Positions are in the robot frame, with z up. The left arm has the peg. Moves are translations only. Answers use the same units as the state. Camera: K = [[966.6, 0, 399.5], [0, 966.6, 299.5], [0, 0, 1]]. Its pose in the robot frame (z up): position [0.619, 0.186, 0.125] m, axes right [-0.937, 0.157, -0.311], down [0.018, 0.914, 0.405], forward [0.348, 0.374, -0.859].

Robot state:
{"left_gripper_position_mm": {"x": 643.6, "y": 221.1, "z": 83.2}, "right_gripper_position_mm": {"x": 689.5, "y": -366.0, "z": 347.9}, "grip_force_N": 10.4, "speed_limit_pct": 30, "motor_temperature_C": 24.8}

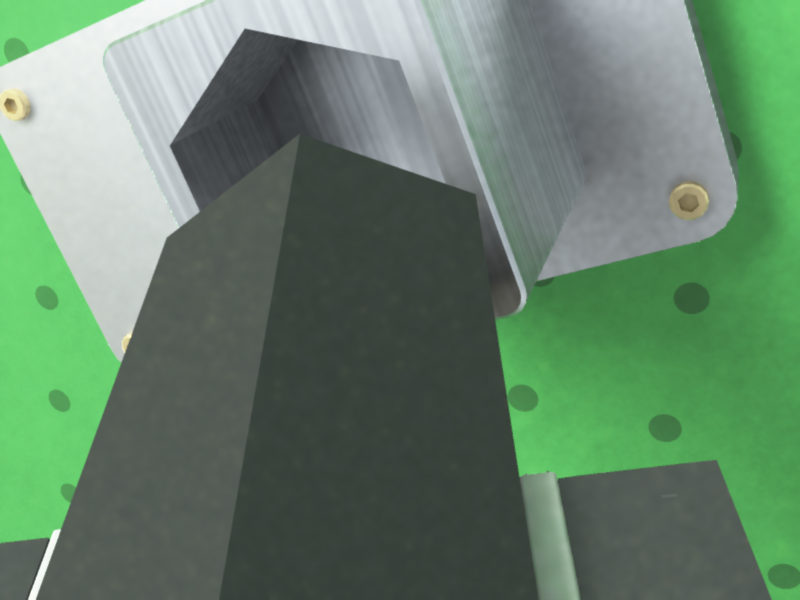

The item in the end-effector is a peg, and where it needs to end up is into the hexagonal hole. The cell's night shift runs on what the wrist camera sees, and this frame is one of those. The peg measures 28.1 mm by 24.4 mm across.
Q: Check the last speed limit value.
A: 30%

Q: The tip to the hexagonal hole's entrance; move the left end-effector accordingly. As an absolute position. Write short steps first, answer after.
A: Now at {"x": 643.6, "y": 221.1, "z": 83.2}
Move by {"x": 5.5, "y": -6.1, "z": -9.7}
x: 643.6 + 5.5 = 649.1
y: 221.1 - 6.1 = 215.0
z: 83.2 - 9.7 = 73.5
=> {"x": 649.1, "y": 215.0, "z": 73.5}

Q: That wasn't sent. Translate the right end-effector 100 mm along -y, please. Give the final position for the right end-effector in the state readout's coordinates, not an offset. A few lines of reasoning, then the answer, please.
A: Now at {"x": 689.5, "y": -366.0, "z": 347.9}
Move by {"x": 0.0, "y": -100.0, "z": 0.0}
x: 689.5 + 0.0 = 689.5
y: -366.0 - 100.0 = -466.0
z: 347.9 + 0.0 = 347.9
=> {"x": 689.5, "y": -466.0, "z": 347.9}
